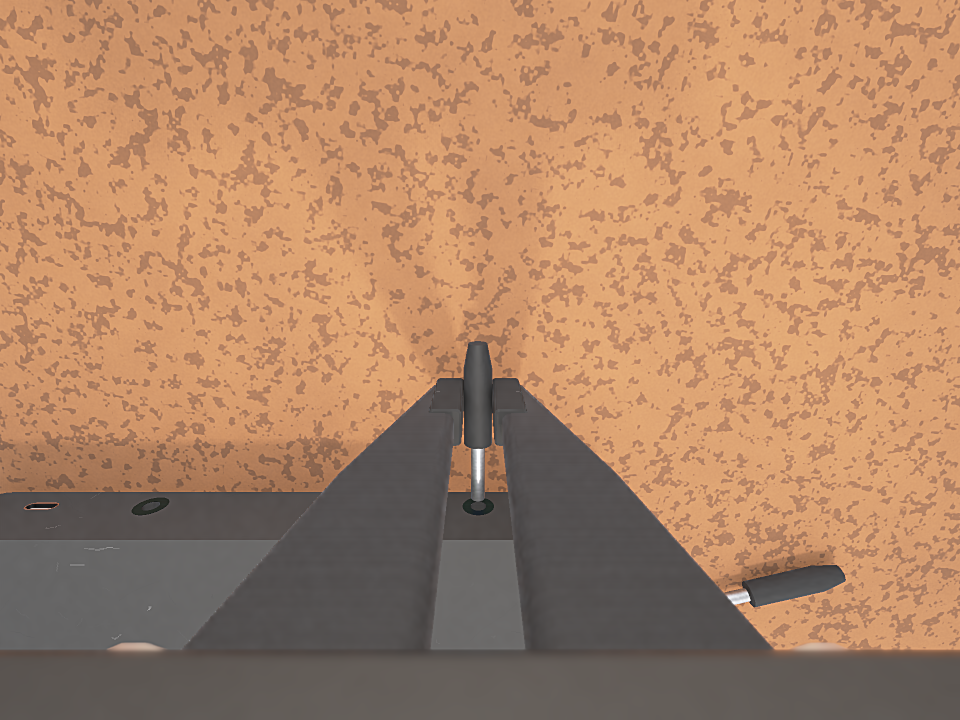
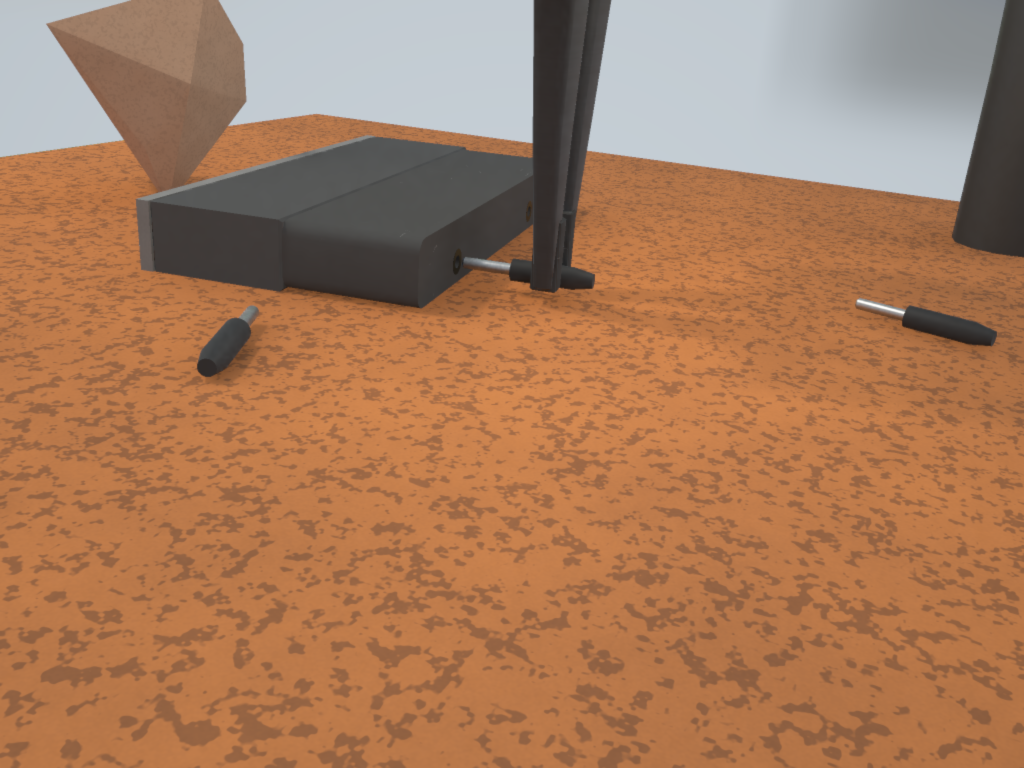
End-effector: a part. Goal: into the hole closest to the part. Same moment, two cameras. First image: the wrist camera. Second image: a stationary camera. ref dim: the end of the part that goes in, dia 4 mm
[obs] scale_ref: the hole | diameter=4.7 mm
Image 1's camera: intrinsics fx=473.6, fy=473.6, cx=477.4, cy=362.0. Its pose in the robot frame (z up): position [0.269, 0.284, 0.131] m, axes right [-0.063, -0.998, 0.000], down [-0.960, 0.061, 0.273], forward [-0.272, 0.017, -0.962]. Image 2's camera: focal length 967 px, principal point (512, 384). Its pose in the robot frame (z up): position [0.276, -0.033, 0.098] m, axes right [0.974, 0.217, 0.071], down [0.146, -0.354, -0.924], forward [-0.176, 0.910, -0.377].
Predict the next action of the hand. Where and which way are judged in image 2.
It's lined up and straight, so guide it straight in.
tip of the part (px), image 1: (477, 499)
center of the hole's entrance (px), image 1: (478, 506)
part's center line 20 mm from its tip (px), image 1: (477, 436)
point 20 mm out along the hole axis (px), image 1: (478, 443)
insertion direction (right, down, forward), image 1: [0.00, 0.96, 0.27]
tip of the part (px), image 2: (463, 262)
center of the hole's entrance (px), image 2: (457, 261)
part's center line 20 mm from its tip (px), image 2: (517, 270)
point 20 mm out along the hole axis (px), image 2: (511, 269)
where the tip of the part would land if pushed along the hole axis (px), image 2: (457, 261)
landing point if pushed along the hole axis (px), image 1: (477, 506)

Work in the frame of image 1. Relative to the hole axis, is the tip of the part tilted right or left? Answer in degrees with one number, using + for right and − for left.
0
